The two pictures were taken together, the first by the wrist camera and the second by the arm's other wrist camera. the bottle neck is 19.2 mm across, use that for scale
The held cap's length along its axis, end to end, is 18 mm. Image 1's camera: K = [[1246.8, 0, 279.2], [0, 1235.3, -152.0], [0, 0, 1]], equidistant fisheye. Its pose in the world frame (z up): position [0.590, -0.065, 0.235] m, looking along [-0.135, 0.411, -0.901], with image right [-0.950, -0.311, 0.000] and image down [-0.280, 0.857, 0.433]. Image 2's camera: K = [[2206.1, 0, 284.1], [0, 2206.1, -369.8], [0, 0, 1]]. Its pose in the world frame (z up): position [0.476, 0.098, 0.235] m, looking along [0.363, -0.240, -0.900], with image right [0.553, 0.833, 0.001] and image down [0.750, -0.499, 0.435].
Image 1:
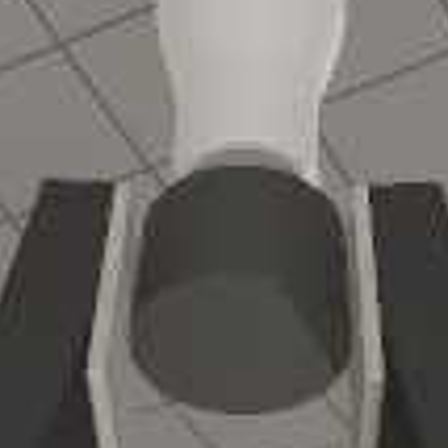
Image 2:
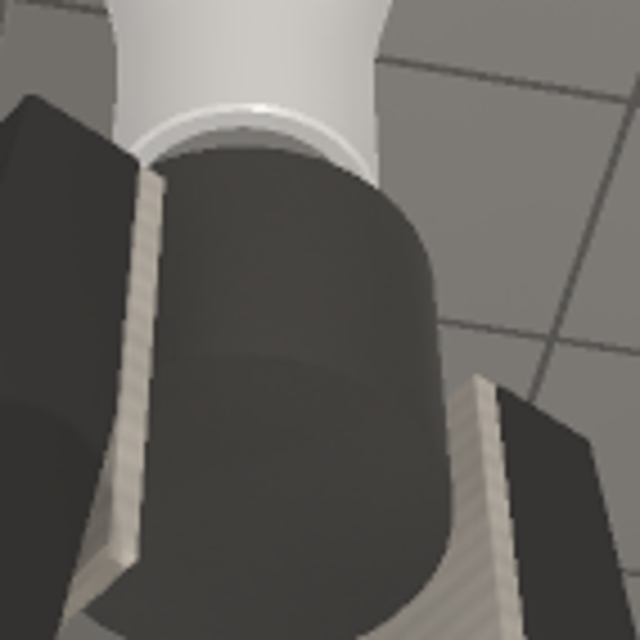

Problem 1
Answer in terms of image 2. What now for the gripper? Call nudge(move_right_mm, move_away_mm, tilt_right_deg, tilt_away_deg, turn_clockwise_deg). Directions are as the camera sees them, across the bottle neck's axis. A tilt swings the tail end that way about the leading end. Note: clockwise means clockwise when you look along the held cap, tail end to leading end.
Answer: nudge(-0.2, 0.4, 0, 0, 0)
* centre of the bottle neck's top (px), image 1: x=244, y=195
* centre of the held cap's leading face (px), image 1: x=243, y=239
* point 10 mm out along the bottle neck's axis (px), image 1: x=243, y=248
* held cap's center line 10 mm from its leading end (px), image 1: x=241, y=296
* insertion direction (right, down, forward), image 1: [0.00, -0.43, 0.90]
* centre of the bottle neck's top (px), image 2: x=242, y=218
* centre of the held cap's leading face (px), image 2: x=244, y=294
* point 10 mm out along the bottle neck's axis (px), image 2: x=240, y=321
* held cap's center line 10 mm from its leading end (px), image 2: x=242, y=408
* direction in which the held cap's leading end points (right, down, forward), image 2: [0.00, -0.44, 0.90]
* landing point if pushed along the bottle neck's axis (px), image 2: x=246, y=213
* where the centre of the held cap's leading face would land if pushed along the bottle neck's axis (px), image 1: x=245, y=197
